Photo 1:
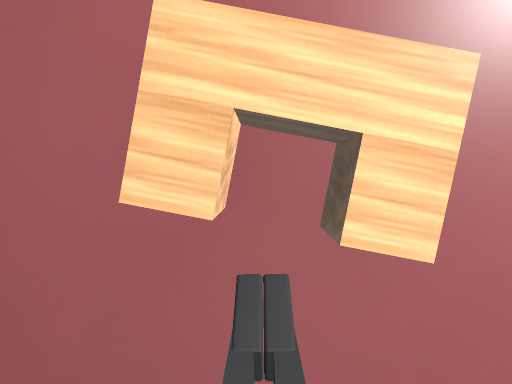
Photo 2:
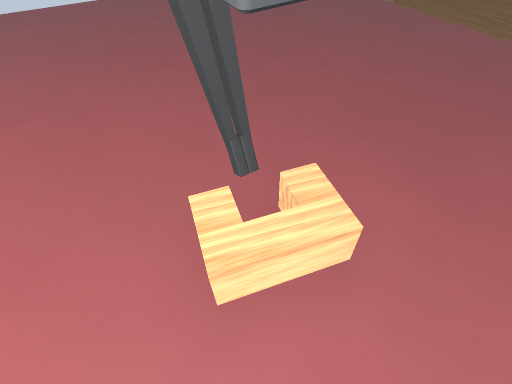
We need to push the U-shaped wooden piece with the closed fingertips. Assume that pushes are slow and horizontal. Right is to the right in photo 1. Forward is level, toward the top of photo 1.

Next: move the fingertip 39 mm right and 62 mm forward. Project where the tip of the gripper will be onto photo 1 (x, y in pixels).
(399, 73)

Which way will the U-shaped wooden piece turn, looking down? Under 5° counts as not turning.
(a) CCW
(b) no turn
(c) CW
a
